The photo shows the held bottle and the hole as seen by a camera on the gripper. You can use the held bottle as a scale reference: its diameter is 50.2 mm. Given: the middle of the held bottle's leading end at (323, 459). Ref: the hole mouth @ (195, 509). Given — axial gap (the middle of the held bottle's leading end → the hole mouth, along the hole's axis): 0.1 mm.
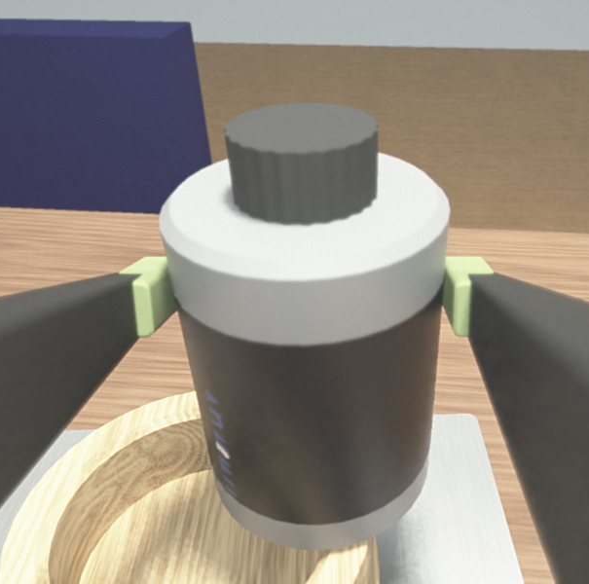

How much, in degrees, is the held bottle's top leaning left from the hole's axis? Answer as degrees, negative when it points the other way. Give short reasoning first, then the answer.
Leading end at (323, 459)
50 mm back along its center line: (311, 283)
If it were straight, that would be at (311, 283)
The difference has a component of 0.0 px left
At about 5.17 px/mm, that's 0.0 / 5.17 = 0.0 mm
Its top leans asin(0.0 / 50) = 0° that way
So: 0
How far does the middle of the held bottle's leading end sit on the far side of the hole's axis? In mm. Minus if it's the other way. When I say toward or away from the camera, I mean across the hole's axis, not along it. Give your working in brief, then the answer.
Leading end at (323, 459), hole at (195, 509)
Gap along the axis ≈ 0.1 mm
Pushed straight in, it lands at (323, 459)
Its miss has a component of 21.9 px away from the camera
Scale that way ≈ 3.5 px/mm
Offset = 21.9 / 3.5 = 6.3 mm
So: 6.3
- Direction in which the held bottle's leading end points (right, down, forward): [0.00, 0.83, 0.56]
